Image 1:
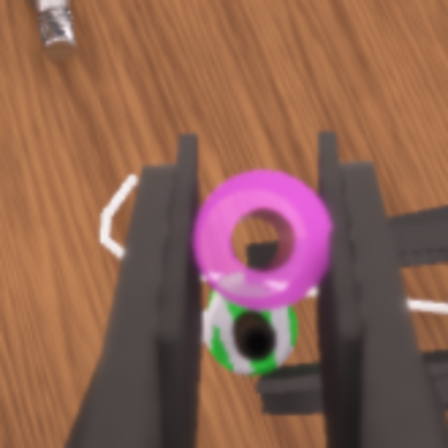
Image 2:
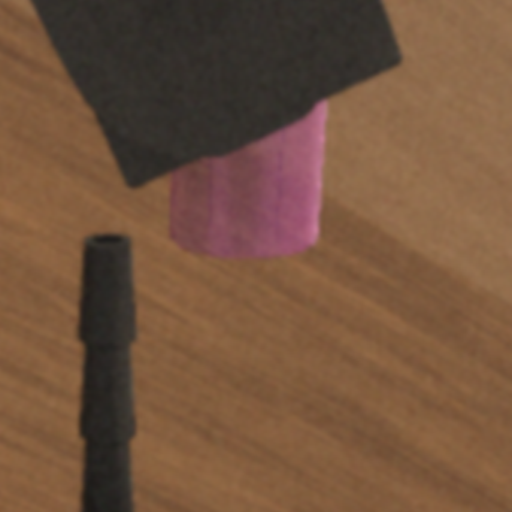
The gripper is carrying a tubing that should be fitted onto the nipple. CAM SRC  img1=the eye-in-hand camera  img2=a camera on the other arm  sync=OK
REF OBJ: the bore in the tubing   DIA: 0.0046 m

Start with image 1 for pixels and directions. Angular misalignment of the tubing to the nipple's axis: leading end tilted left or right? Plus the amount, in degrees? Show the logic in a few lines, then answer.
Leading end at (253, 243)
30 mm back along its center line: (263, 240)
If it were straight, that would be at (263, 240)
The difference has a component of 0.0 px left
At about 13.93 px/mm, that's 0.0 / 13.93 = 0.0 mm
Its rear end leans asin(0.0 / 30) = 0° that way
=> 0°

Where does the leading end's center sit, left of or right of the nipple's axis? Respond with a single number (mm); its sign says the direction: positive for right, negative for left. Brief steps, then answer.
Leading end at (253, 243), nipple at (257, 343)
Gap along the axis ≈ 0.1 mm
Pushed straight on, it lands at (253, 243)
Its miss has a component of 3.8 px left
Scale that way ≈ 10.89 px/mm
Offset = 3.8 / 10.89 = 0.3 mm
=> -0.3

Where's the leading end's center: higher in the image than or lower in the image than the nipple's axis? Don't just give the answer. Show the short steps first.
Leading end at (253, 243), nipple at (257, 343)
Gap along the axis ≈ 0.1 mm
Pushed straight on, it lands at (253, 243)
Its miss has a component of 99.9 px up in the image
Scale that way ≈ 10.96 px/mm
Offset = 99.9 / 10.96 = 9.1 mm
=> higher
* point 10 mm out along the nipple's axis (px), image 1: (260, 350)
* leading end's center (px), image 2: (242, 239)
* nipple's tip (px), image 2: (107, 239)
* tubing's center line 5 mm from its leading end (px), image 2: (246, 163)
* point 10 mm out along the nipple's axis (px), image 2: (107, 85)
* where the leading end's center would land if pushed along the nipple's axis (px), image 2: (242, 241)

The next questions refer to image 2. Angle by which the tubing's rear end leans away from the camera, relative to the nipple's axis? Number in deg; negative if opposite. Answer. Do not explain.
0

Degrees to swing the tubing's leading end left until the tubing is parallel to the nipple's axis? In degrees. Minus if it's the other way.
0
